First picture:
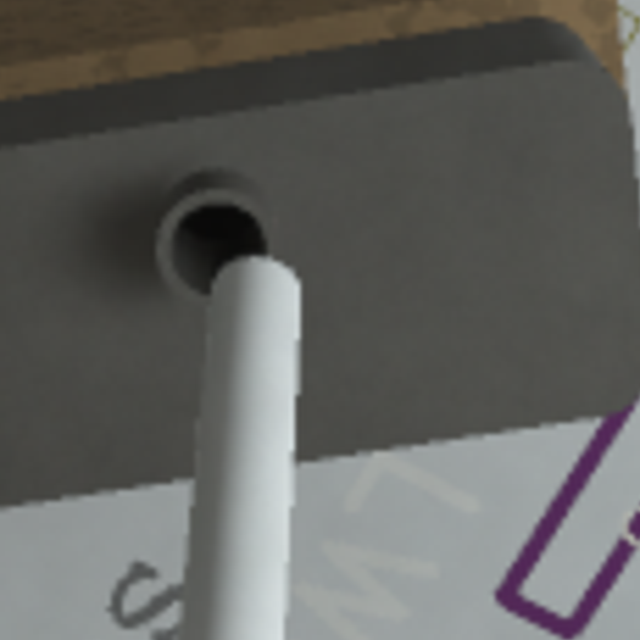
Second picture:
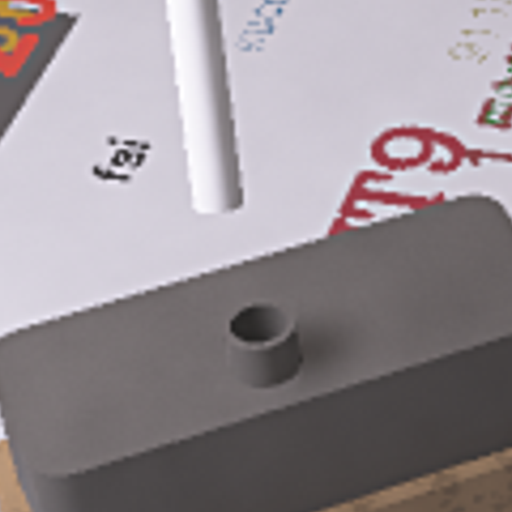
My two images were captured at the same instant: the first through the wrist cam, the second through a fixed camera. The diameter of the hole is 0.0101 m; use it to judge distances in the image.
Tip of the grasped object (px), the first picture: [256, 294]
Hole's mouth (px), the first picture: [218, 249]
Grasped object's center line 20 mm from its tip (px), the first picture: [246, 431]
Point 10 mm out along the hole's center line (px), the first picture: [219, 274]
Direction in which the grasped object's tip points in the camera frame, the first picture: [0.05, -0.63, 0.78]
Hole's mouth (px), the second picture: [259, 323]
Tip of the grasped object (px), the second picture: [219, 204]
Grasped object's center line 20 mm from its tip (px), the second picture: [204, 91]
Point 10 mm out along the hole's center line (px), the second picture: [251, 282]
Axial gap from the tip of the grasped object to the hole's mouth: 32 mm
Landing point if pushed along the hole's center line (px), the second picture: [244, 342]
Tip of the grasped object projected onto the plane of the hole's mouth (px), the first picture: [249, 212]
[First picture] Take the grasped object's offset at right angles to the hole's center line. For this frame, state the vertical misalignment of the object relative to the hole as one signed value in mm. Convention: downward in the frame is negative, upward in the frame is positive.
+4 mm
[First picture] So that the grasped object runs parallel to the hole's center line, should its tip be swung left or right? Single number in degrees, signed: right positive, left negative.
-4
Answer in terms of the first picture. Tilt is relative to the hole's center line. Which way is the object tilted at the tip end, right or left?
Right
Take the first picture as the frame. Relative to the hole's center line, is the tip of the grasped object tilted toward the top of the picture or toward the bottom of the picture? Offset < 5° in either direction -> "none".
Up
